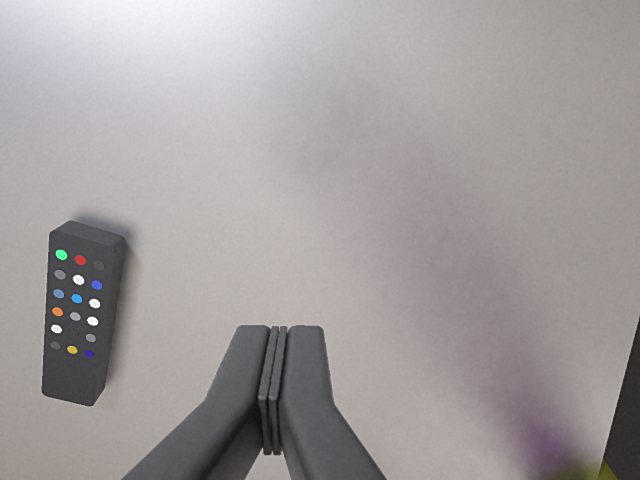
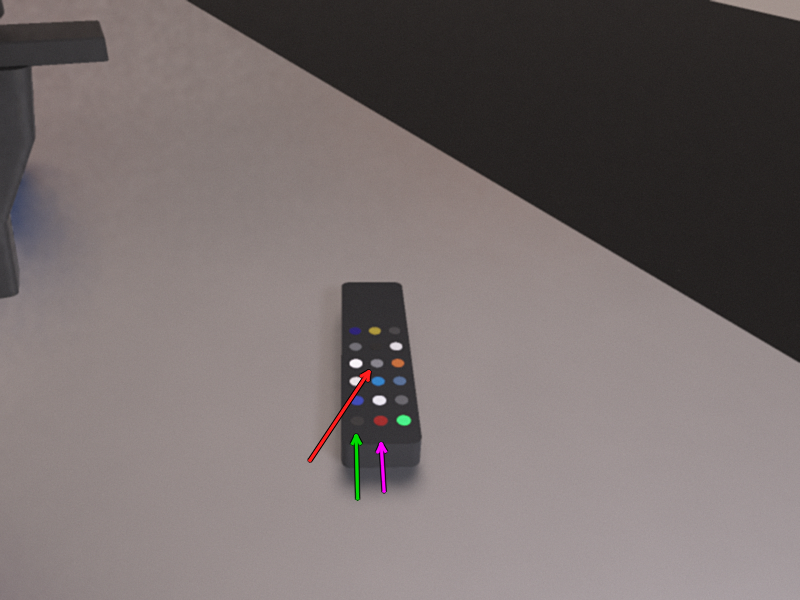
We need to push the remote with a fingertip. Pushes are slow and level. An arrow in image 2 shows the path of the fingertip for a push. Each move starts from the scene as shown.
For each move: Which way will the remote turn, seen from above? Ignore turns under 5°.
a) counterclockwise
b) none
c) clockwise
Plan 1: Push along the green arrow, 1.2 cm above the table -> b
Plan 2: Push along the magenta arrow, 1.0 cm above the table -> b
